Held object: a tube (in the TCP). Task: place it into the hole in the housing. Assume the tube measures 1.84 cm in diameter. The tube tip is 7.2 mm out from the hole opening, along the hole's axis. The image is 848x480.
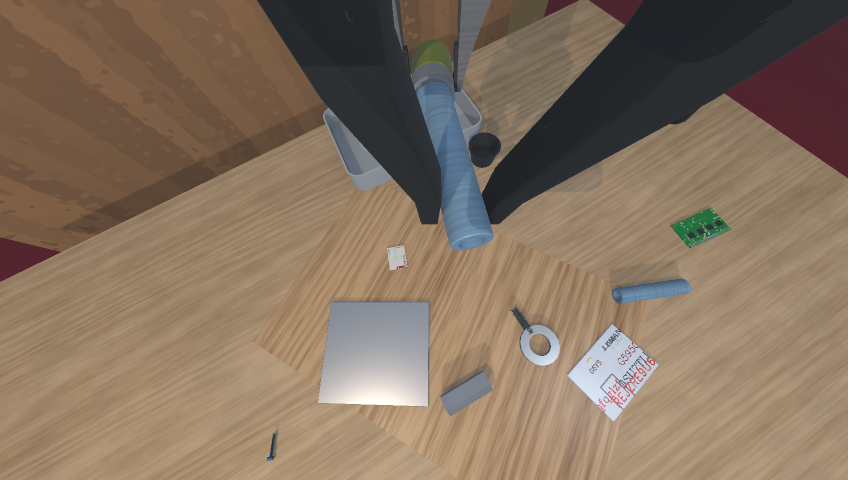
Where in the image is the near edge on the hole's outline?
(432, 78)
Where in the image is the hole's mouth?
(432, 98)
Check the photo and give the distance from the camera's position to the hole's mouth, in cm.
16.4 cm
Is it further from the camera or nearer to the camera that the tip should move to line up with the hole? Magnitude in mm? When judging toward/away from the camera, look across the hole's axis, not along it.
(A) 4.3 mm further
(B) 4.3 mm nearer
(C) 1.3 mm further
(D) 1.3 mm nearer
A
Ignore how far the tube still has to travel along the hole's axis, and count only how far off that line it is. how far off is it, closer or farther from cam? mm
closer, 4.3 mm
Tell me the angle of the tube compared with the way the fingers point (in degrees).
84
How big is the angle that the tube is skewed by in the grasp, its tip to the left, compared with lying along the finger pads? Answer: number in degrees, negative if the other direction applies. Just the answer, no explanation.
11
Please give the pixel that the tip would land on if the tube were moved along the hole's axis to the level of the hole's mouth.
(432, 90)
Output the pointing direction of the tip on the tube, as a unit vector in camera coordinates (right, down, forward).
[-0.19, -0.92, 0.34]
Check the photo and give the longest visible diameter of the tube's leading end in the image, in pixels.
37
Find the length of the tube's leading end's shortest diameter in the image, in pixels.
29
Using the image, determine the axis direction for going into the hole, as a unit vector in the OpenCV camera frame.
[0.00, -0.84, 0.54]
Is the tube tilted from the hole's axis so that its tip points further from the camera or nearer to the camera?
nearer
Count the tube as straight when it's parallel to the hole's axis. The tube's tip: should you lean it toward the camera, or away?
away
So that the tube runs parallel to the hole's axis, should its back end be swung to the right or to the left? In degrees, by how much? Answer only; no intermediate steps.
10° left
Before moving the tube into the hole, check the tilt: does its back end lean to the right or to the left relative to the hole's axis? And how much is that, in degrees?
10° right
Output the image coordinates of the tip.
(433, 98)
